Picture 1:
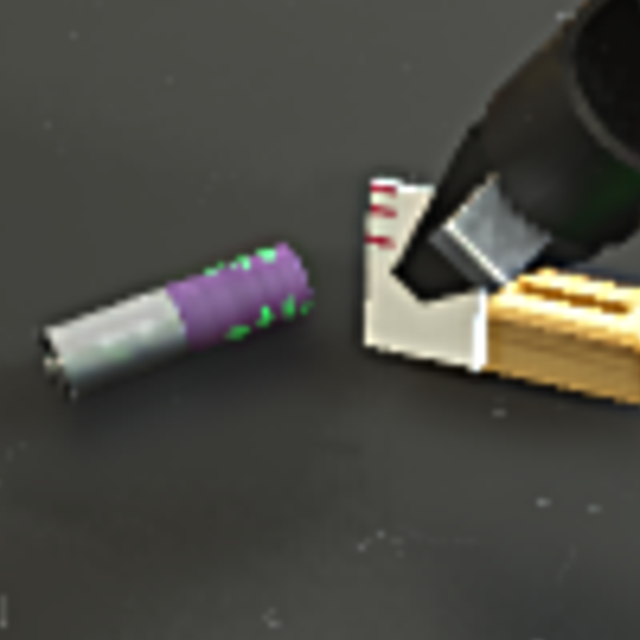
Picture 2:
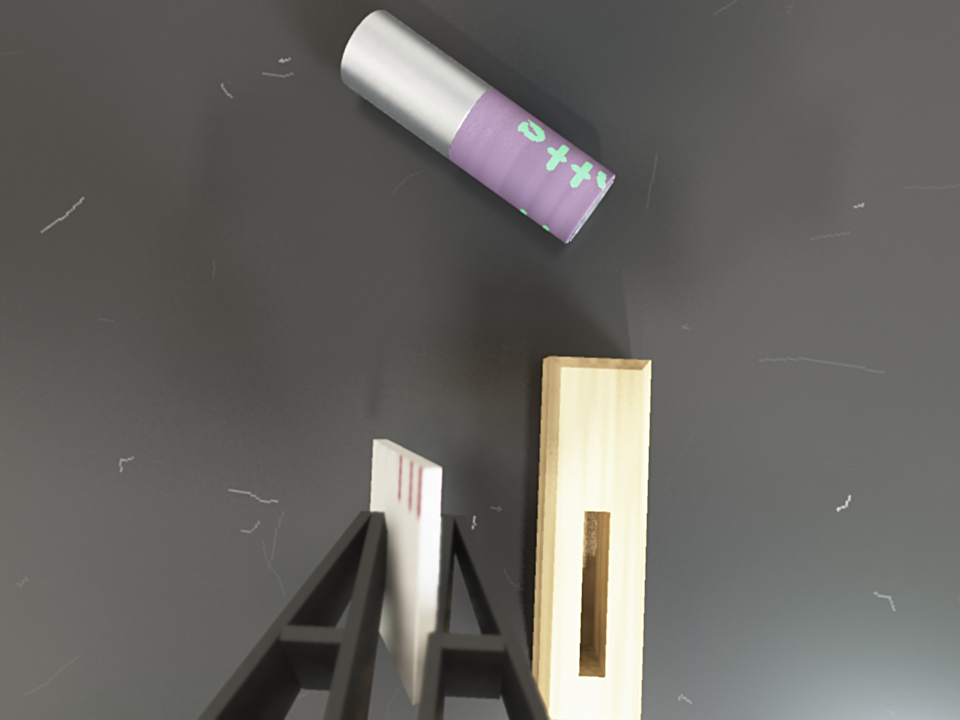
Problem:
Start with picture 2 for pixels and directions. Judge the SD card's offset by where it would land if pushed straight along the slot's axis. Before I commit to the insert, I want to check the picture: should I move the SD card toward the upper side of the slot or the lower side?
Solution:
Move it toward the lower side in the picture.
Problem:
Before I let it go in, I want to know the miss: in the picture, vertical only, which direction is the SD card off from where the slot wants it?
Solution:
Up
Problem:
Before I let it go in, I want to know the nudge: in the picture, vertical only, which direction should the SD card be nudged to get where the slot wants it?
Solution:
Down
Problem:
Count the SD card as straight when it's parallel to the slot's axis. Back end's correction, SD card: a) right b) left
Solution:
b
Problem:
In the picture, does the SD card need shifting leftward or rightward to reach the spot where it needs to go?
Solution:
It needs shifting rightward.
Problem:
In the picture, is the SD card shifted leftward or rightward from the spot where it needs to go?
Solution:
It's shifted leftward.
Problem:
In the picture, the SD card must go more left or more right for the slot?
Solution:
More right
